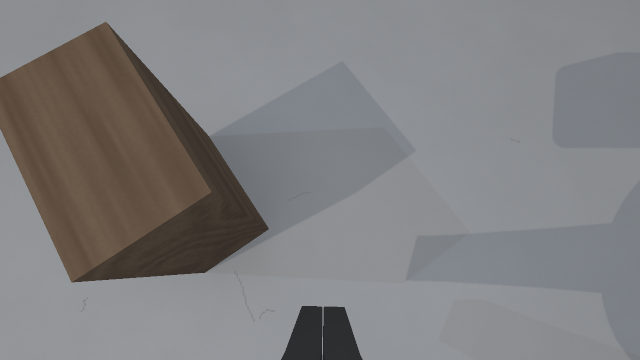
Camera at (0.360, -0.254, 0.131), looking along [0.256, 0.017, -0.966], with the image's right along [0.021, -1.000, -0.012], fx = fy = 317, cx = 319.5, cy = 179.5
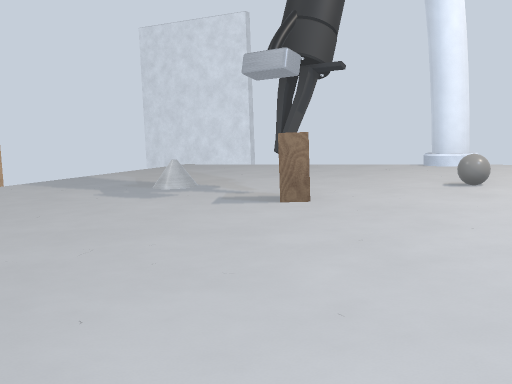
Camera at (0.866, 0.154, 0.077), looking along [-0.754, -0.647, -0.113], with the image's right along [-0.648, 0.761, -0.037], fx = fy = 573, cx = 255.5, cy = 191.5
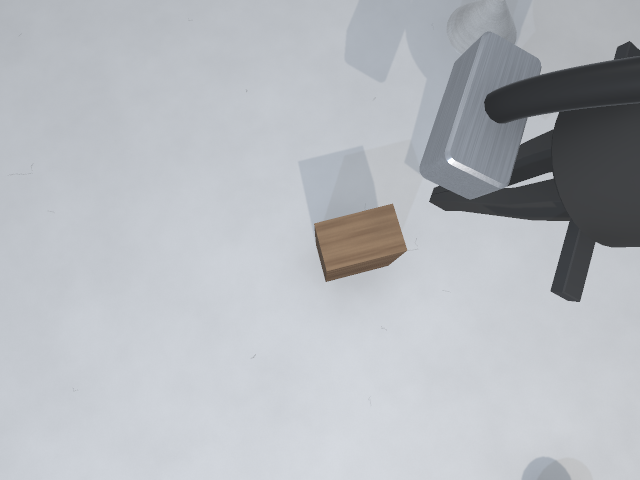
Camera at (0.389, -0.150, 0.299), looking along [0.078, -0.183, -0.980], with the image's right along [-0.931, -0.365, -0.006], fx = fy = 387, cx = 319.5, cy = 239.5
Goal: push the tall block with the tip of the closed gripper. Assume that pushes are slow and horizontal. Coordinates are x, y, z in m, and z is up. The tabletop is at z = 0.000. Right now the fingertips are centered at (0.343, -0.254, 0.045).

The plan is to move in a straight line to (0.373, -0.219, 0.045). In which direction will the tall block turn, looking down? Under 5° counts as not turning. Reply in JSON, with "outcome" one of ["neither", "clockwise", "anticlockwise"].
{"outcome": "neither"}

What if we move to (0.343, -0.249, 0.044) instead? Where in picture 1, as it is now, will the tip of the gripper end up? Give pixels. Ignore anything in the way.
(302, 333)

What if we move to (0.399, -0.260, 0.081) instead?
(359, 49)

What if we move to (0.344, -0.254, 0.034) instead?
(322, 324)
